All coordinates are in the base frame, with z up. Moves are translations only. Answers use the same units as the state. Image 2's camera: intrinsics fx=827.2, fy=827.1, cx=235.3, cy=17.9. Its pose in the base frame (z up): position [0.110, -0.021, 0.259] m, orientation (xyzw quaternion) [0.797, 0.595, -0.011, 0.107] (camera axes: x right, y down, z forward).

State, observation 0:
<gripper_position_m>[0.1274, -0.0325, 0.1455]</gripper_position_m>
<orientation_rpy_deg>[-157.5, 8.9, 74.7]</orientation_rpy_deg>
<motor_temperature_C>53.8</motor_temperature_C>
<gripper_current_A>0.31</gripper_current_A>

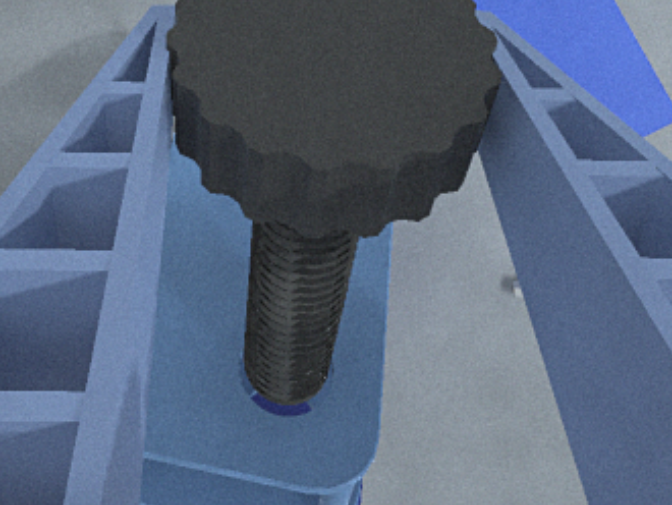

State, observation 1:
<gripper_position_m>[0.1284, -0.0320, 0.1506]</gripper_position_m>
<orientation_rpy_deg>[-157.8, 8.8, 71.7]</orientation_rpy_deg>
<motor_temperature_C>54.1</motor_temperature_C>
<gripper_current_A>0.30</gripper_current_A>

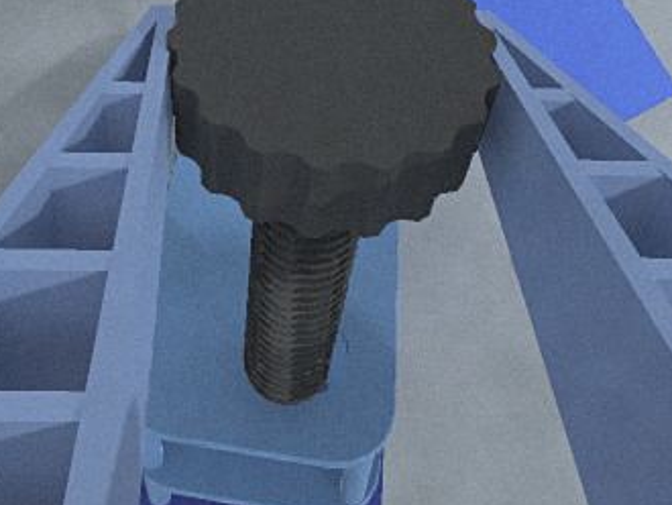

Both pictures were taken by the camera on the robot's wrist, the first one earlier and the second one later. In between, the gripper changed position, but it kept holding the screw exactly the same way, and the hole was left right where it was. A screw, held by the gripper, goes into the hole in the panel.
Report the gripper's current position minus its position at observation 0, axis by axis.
[0.0010, 0.0005, 0.0051]
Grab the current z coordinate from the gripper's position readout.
0.1506
